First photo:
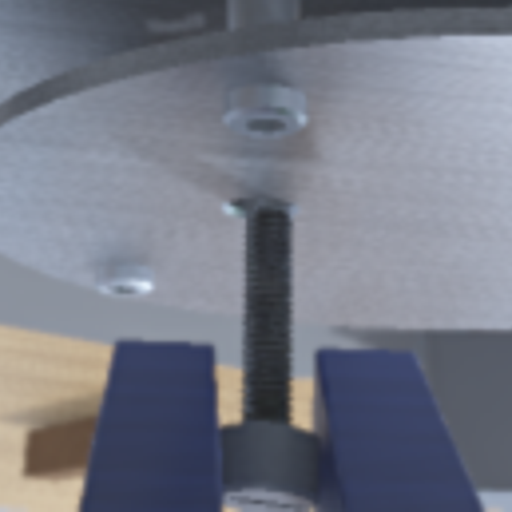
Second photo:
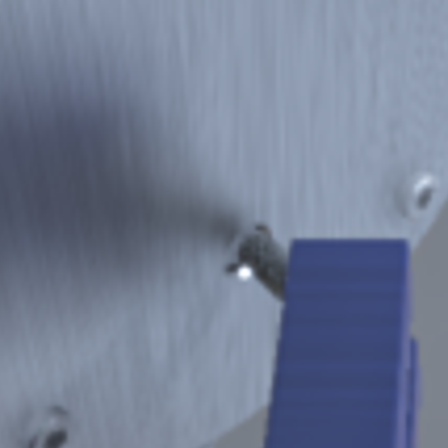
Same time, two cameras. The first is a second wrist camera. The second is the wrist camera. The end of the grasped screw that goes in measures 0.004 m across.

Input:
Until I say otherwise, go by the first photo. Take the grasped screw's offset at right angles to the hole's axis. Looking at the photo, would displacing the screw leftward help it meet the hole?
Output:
Yes
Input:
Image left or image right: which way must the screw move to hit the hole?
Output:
Image left
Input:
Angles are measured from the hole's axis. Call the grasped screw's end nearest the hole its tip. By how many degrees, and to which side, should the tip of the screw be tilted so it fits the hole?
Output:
2° to the left
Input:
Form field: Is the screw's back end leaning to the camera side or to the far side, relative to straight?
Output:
The back end leans 7° to the camera side.
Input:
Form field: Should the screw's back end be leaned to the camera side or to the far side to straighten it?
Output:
The back end should be leaned 7° to the far side.
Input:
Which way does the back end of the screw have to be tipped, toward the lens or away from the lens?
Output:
Away from the lens
